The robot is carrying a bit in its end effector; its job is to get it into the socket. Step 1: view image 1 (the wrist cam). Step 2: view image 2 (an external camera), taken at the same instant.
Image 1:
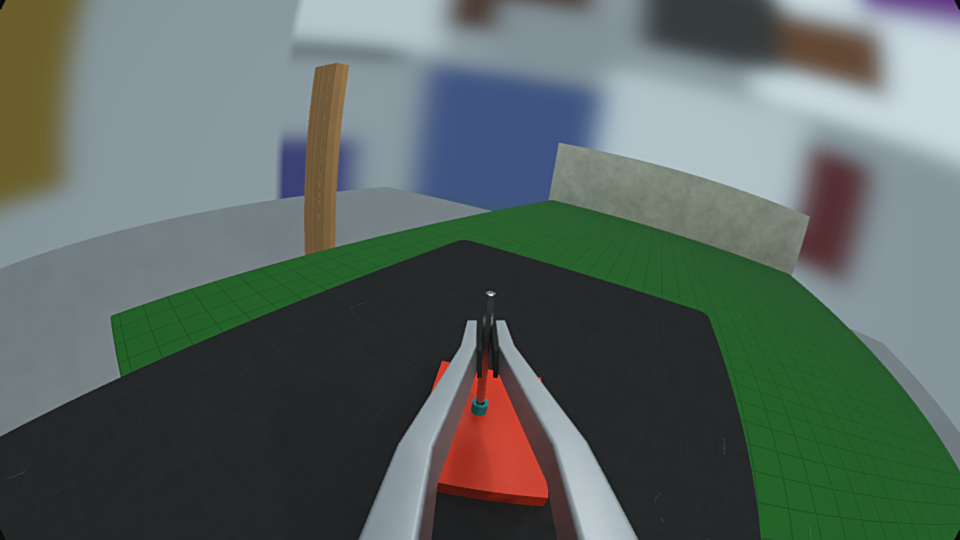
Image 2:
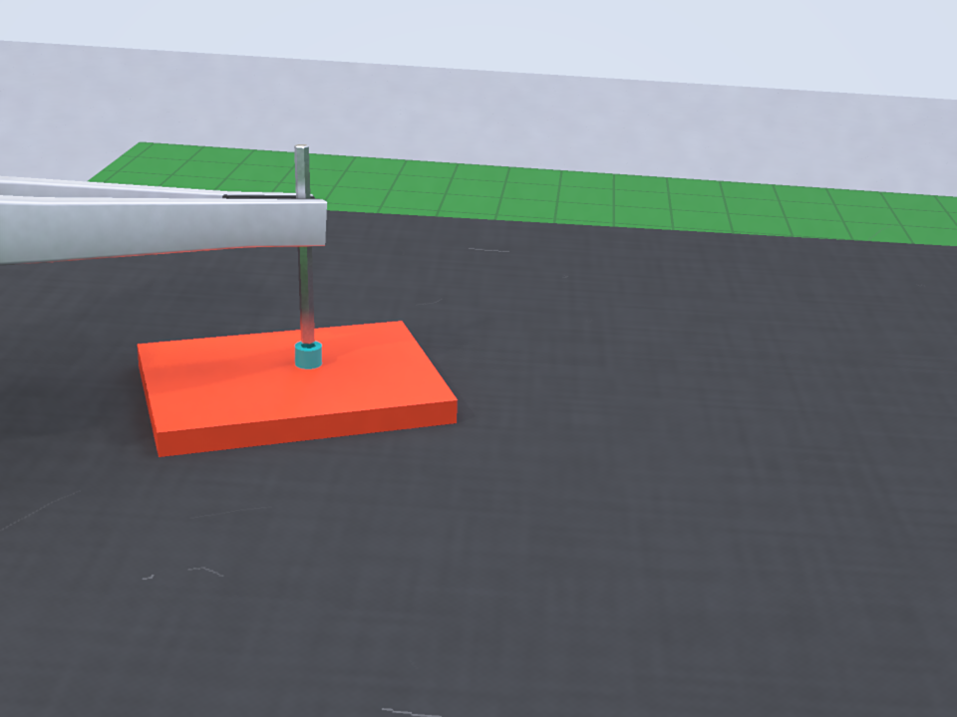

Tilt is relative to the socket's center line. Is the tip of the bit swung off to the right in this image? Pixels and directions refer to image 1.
Yes.
